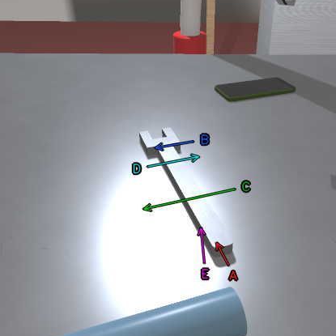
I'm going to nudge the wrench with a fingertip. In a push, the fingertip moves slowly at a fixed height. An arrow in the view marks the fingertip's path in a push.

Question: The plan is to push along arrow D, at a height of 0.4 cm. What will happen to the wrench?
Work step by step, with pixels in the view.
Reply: The push goes from (147, 166) to (198, 156).
In the view, it goes mostly right.
The center of mass is at (179, 174).
The push's line passes above the center of mass.
Pushing right, above the center of mass, turns it clockwise.
Answer: It slides, and turns clockwise by about 25° (seen from above).
